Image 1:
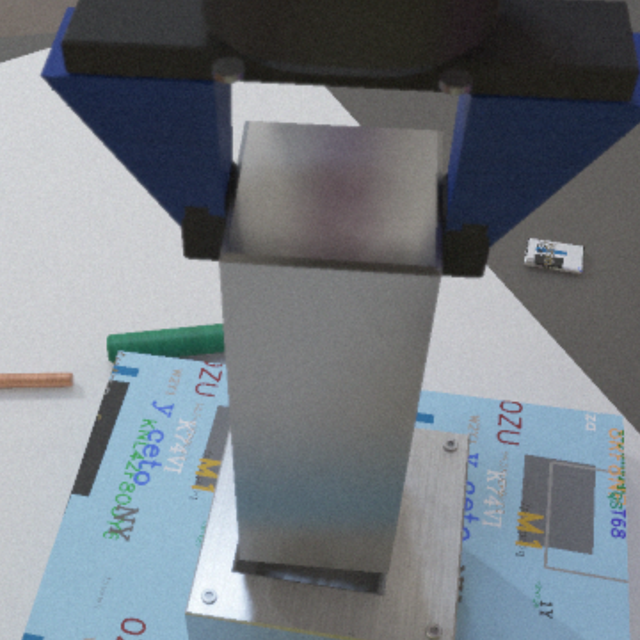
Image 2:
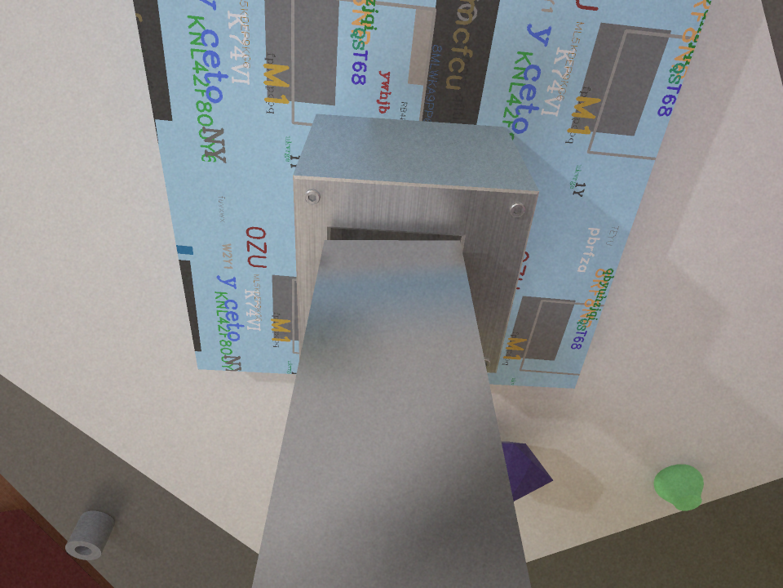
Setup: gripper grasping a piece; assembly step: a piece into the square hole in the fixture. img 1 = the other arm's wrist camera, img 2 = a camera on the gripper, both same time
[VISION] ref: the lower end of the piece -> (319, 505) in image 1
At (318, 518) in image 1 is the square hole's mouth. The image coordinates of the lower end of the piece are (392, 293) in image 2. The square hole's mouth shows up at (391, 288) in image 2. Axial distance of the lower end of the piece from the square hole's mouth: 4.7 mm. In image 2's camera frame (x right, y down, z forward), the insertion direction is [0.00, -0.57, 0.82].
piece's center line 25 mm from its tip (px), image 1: (322, 453)
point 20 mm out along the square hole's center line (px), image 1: (320, 478)
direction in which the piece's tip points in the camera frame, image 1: [0.03, 0.58, 0.81]
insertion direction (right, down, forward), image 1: [0.03, 0.58, 0.81]
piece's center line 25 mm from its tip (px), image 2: (392, 346)
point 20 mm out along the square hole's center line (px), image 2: (391, 327)
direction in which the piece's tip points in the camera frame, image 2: [0.00, -0.57, 0.82]
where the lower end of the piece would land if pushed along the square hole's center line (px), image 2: (392, 285)
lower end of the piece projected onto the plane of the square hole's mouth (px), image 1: (318, 514)
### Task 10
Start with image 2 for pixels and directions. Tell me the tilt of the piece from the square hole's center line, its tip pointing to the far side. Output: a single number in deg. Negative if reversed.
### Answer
0
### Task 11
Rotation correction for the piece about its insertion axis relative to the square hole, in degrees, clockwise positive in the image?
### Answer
+4
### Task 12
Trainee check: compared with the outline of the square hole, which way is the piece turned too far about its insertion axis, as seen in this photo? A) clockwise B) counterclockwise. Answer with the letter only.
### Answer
B
